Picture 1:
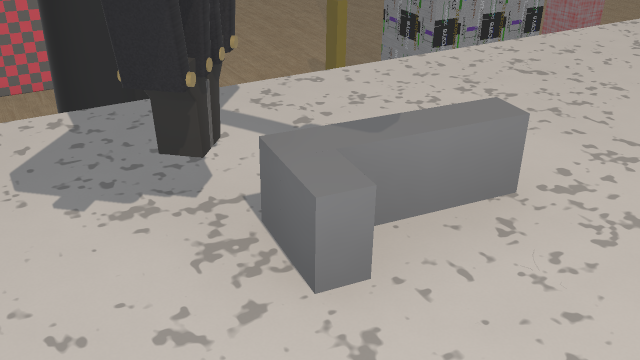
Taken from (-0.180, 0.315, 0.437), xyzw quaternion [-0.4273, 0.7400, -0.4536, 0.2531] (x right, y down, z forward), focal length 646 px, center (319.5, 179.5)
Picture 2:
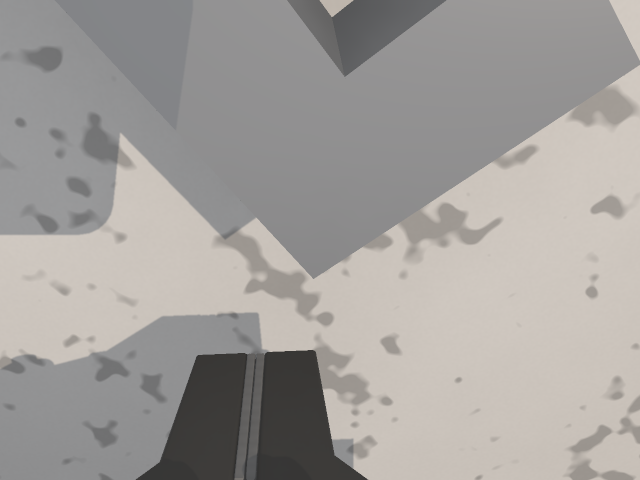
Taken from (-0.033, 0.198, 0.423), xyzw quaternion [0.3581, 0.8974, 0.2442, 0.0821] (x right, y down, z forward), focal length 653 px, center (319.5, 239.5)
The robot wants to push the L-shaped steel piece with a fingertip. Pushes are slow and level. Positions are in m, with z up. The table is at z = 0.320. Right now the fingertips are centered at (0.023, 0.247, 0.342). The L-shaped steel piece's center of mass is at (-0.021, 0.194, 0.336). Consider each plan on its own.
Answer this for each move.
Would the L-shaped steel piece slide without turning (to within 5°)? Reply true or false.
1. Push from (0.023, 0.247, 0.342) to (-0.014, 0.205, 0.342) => false
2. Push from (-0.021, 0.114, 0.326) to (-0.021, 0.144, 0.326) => true
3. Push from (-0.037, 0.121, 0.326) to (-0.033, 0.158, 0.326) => true
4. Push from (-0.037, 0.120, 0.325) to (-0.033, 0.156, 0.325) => true
